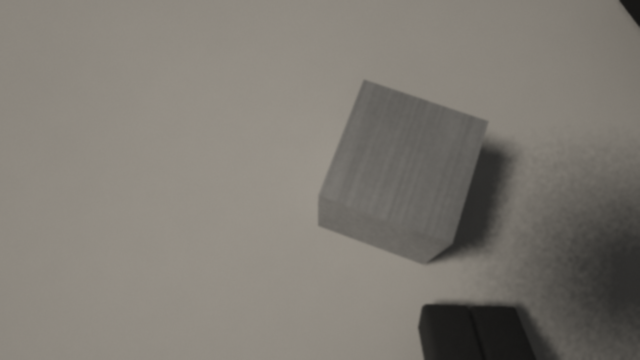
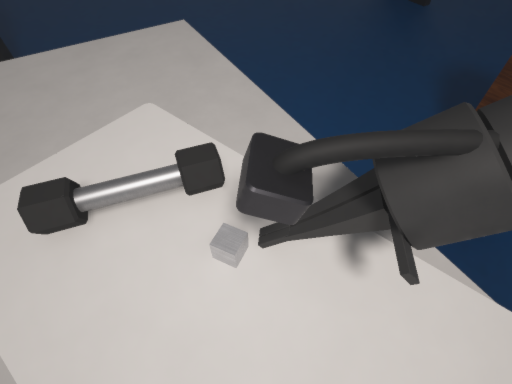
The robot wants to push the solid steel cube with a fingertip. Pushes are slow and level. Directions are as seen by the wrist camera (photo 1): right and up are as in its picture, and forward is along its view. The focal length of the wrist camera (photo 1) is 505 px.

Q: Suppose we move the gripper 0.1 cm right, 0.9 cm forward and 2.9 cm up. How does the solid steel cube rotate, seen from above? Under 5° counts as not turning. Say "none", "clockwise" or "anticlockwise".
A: anticlockwise
